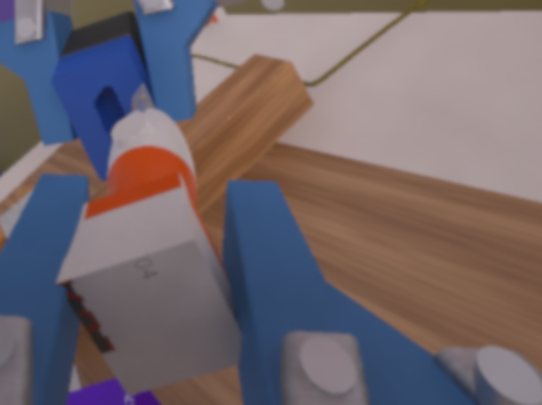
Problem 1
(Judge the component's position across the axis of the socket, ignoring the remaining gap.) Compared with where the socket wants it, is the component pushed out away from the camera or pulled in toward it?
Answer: Pulled in

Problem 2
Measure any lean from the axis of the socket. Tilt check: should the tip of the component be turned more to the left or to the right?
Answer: right

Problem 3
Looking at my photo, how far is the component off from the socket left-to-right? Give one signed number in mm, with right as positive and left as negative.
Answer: +7.0 mm

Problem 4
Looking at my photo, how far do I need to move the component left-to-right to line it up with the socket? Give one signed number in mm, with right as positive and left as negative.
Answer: -7.0 mm
